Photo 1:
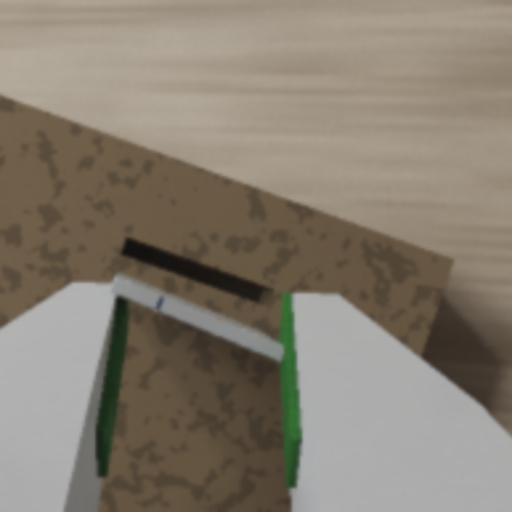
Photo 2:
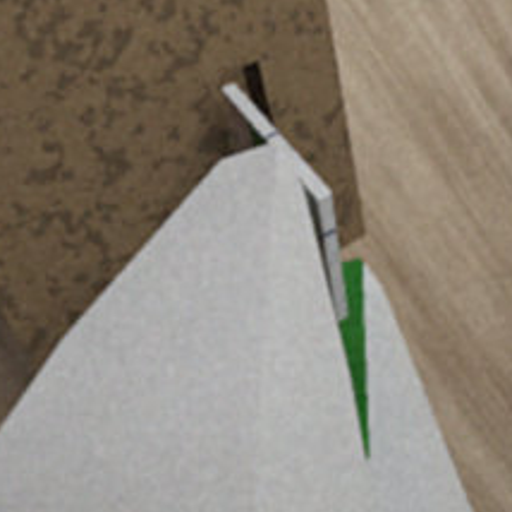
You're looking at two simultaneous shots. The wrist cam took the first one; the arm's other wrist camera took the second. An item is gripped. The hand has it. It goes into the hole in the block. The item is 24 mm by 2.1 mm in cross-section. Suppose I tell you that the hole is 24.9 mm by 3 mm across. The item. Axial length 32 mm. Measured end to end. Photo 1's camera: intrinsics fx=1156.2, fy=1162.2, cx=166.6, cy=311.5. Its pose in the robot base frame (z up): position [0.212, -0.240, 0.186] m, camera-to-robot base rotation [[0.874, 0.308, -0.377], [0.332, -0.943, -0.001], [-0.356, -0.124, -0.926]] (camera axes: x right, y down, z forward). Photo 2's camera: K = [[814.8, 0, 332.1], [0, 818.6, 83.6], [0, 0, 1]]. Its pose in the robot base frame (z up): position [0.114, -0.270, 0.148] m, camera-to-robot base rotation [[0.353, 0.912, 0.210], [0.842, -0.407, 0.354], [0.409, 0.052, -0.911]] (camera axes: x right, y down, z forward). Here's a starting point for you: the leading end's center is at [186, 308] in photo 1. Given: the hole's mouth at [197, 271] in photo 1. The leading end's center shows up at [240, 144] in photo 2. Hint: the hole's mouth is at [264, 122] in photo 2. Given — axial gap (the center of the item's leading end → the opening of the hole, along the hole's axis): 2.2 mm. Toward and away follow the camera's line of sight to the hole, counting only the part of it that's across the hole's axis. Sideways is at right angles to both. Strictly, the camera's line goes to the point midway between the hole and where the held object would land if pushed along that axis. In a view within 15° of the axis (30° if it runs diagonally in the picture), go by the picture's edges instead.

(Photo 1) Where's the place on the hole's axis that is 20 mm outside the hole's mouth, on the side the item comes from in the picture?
[209, 270]
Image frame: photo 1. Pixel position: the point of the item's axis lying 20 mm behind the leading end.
[193, 314]
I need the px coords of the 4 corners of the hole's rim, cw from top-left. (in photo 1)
[126, 236], [274, 289], [268, 307], [119, 254]
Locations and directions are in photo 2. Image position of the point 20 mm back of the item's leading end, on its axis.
[294, 212]
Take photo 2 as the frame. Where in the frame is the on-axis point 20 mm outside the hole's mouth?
[324, 185]
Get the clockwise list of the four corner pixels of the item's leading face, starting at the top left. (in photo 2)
[221, 87], [233, 82], [256, 196], [246, 201]
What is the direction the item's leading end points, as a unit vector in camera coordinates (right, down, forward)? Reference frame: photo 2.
[-0.49, -0.44, 0.75]
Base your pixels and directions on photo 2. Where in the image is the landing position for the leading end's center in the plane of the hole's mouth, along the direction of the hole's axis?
[234, 138]
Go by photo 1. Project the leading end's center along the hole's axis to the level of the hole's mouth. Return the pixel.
[185, 307]
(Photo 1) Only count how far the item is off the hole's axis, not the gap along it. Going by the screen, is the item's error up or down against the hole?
The error is down on the screen.
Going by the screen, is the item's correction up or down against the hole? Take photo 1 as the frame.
The correction is up on the screen.
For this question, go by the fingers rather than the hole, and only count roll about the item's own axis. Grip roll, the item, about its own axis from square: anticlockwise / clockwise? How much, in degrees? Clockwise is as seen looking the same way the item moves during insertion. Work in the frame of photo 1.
20° clockwise
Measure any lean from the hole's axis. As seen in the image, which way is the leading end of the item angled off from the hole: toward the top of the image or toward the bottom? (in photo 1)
top
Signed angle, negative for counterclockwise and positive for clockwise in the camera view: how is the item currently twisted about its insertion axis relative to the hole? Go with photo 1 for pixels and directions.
3°
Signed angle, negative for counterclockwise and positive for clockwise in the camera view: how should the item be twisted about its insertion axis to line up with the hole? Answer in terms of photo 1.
-3°
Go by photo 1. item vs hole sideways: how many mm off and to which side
1.9 mm, left
